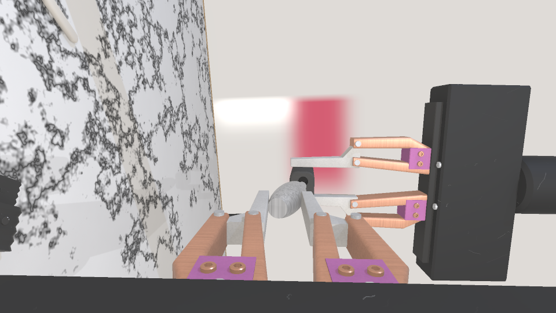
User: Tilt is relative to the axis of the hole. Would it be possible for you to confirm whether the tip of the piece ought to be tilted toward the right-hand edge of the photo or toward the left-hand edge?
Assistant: It ought to be tilted toward the left-hand edge.
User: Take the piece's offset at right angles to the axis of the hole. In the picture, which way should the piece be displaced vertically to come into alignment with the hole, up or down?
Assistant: Up
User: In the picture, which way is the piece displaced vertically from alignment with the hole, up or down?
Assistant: Down
